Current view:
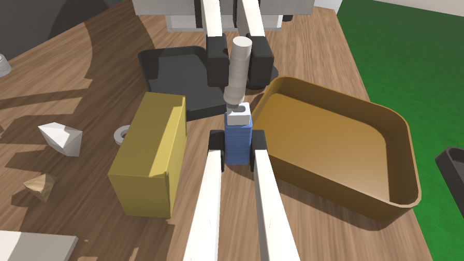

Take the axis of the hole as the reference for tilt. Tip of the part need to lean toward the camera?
Yes
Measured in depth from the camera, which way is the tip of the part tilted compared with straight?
Away from the camera
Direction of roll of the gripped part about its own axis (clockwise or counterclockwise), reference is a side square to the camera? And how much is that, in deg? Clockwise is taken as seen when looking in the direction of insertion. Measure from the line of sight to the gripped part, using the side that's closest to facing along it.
Hard to tell from this view: somewhere between 8 degrees clockwise and 22 degrees counterclockwise. I'd look again from closer, or from another side.
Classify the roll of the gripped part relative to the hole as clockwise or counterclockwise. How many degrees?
Can't tell exactly from this view: probably between 15 degrees clockwise and 16 degrees counterclockwise. A closer look or another angle would help.
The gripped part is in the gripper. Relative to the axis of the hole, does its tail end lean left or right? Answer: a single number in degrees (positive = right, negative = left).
+6
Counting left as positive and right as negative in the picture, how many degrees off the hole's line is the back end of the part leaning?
-6°
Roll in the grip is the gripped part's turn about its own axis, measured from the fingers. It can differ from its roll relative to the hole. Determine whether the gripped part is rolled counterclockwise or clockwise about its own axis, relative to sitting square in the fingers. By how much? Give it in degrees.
Can't tell exactly from this view: probably between 16 degrees clockwise and 15 degrees counterclockwise. A closer look or another angle would help.
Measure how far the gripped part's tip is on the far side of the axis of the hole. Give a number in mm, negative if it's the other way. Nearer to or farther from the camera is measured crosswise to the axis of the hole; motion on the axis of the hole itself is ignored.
+2
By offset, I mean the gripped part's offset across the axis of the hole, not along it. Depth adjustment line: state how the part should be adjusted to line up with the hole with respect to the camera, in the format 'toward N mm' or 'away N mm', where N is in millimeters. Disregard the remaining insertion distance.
toward 2 mm
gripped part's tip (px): (232, 105)
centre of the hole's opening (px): (238, 108)
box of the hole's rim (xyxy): [231, 105, 245, 112]
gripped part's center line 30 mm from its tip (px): (239, 57)
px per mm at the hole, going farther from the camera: 1.2
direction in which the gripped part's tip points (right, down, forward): [-0.11, 0.61, 0.79]
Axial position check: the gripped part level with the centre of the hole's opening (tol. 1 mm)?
yes
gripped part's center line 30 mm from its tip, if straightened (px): (233, 53)
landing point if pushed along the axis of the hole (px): (232, 106)
